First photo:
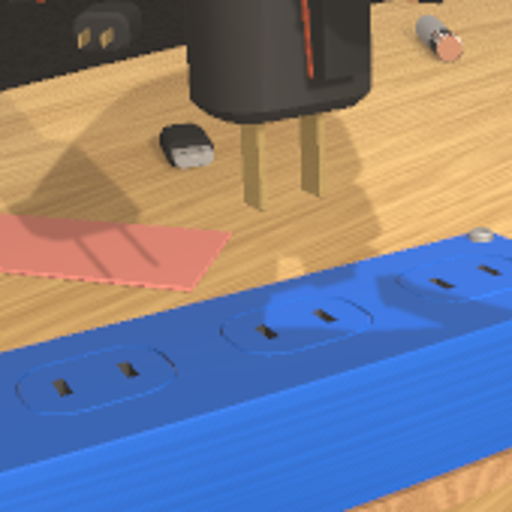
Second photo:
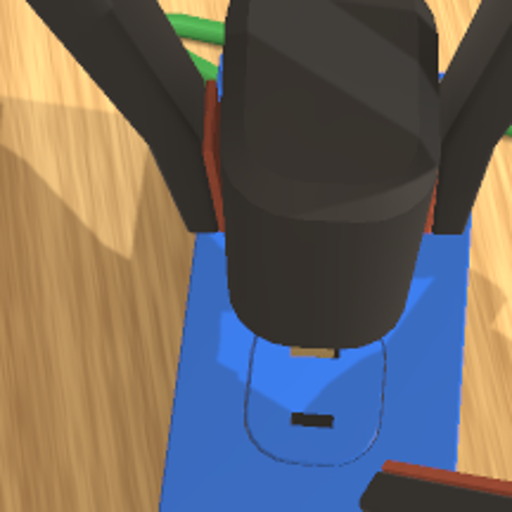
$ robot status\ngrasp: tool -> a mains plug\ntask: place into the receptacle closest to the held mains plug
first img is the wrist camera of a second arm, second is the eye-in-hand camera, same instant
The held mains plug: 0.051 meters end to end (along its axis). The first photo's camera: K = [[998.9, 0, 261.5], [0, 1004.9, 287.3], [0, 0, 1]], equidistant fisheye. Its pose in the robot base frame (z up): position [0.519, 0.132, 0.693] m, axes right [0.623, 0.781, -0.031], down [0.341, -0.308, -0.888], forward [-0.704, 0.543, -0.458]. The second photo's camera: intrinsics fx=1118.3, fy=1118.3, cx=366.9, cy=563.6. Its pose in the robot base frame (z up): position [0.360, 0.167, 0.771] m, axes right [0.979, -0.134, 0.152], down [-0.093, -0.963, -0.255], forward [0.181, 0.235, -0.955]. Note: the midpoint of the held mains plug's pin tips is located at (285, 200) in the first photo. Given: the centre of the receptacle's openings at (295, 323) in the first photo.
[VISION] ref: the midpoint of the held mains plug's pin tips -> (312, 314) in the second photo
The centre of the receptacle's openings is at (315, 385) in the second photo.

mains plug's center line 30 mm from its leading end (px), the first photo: (279, 41)
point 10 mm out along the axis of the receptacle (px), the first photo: (292, 275)
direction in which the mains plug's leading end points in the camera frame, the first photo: [0.05, 0.92, 0.40]
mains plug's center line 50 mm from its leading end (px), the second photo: (332, 79)
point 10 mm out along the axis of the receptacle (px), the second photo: (314, 359)
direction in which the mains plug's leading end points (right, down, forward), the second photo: [-0.09, 0.28, 0.96]
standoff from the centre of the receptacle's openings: 25 mm
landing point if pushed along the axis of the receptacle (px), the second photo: (315, 385)
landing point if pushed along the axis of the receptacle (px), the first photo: (295, 323)

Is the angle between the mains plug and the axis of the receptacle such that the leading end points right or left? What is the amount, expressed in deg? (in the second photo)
left, 3.5 degrees

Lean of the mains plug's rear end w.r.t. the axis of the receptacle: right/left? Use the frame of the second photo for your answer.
right
